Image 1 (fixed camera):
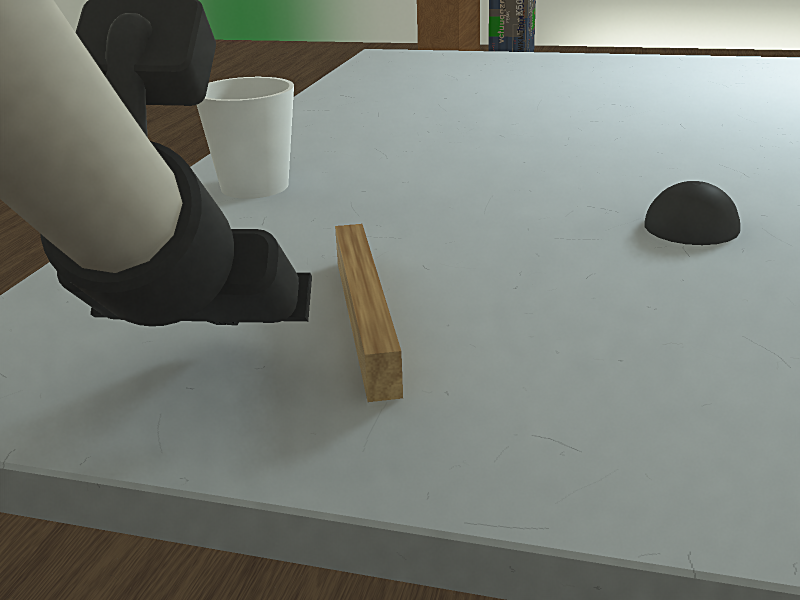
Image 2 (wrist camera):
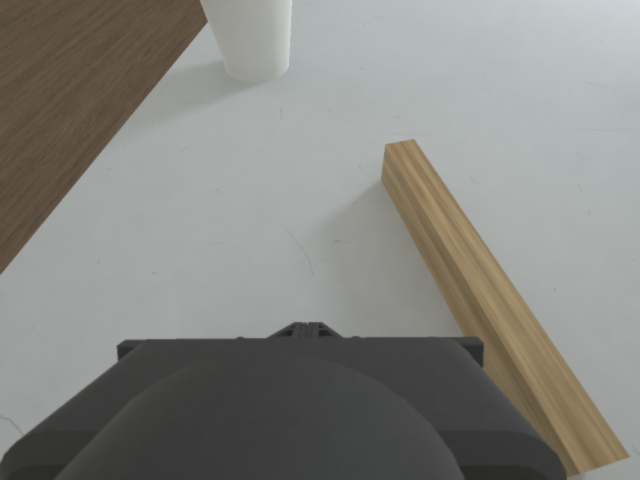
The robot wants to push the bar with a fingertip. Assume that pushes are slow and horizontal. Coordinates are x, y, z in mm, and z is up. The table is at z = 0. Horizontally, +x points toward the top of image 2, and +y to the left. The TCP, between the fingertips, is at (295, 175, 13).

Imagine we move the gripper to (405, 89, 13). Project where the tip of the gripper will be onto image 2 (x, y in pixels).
(455, 154)

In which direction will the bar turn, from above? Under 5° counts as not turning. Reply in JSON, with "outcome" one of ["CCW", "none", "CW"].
{"outcome": "CW"}

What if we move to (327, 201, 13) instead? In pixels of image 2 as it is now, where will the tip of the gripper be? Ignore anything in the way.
(256, 265)
